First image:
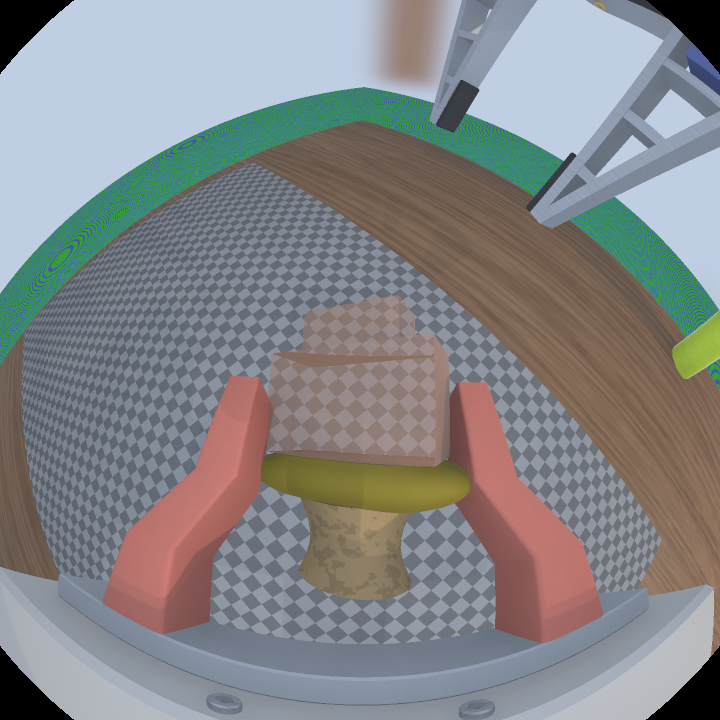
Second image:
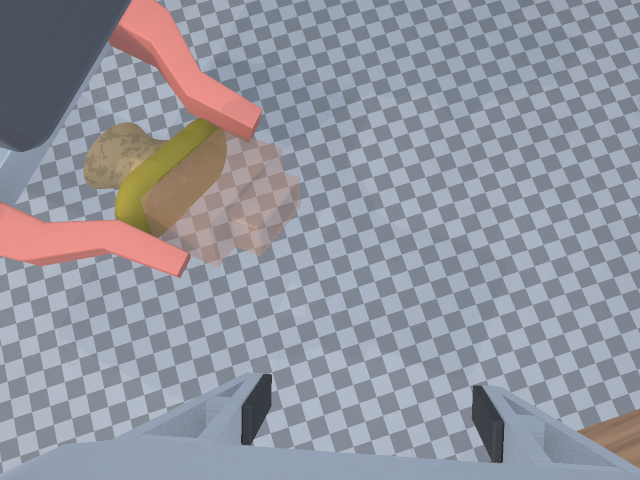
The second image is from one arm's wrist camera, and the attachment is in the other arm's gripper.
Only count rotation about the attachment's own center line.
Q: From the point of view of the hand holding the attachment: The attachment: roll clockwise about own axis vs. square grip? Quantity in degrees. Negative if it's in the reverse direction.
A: -27
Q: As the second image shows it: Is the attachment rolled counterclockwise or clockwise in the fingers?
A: Clockwise
